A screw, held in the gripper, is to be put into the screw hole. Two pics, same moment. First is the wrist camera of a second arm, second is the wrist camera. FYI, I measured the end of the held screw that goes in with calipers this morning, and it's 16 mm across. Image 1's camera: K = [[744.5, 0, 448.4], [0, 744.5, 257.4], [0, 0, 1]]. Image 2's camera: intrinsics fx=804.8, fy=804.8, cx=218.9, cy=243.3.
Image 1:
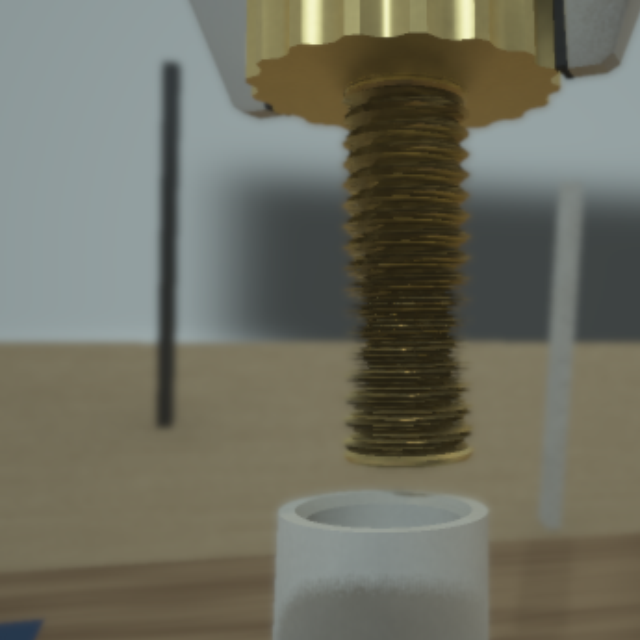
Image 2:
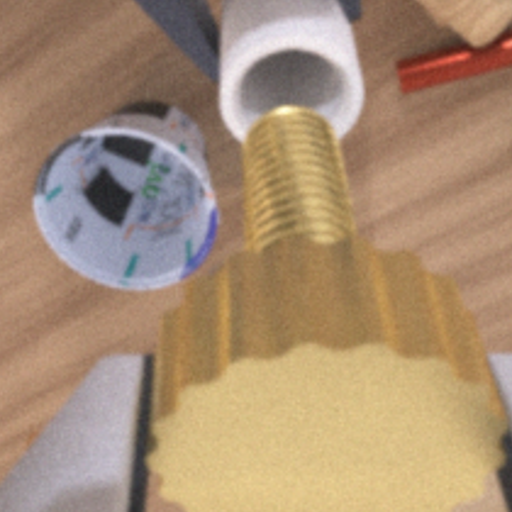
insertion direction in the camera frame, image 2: [0.01, -0.69, 0.72]
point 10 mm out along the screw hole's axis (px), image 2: (294, 136)
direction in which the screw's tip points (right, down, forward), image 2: [0.00, -0.66, 0.75]
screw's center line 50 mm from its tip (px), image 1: (405, 49)
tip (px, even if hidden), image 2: (290, 145)
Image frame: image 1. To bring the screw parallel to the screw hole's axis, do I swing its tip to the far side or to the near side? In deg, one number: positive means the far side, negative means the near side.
-2
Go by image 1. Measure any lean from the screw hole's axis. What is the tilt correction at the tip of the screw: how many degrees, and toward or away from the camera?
2° toward the camera
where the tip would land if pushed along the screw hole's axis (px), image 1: (408, 499)
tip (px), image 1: (408, 457)
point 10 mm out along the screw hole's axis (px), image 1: (386, 416)
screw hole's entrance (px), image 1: (384, 508)
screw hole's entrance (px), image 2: (291, 99)
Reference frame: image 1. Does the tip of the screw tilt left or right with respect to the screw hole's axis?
right
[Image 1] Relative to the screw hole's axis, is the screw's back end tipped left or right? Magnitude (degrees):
left, 2 degrees
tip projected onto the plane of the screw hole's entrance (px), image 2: (288, 128)
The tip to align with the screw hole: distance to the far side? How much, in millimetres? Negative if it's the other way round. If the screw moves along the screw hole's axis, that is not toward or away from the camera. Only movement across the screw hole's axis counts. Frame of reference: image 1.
-4.9
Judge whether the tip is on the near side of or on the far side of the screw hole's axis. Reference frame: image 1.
far side
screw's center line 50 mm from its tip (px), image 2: (317, 391)
